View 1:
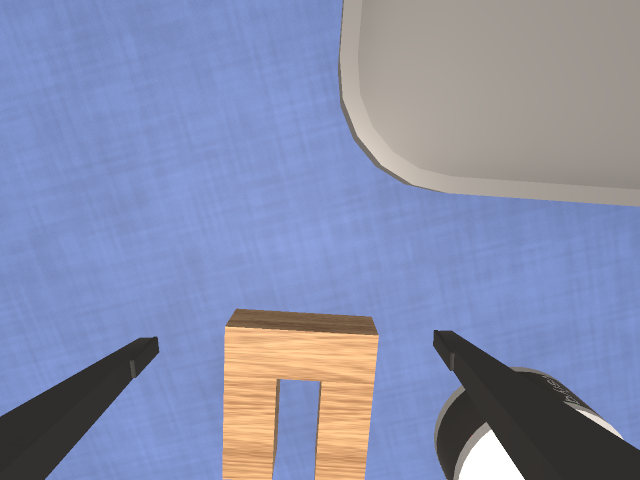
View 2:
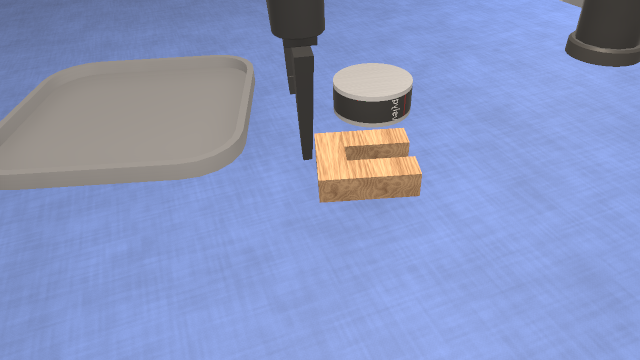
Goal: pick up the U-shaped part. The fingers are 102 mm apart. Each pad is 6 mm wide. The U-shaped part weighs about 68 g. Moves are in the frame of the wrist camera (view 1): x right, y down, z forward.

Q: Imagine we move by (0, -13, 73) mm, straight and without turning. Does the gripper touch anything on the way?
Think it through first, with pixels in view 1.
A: Path of the gripper's tip: (295, 340) to (304, 281)
Height above the table: 58 mm to -17 mm
After 58 mm, a finger hits the table at (400, 283).
Answer: Yes.
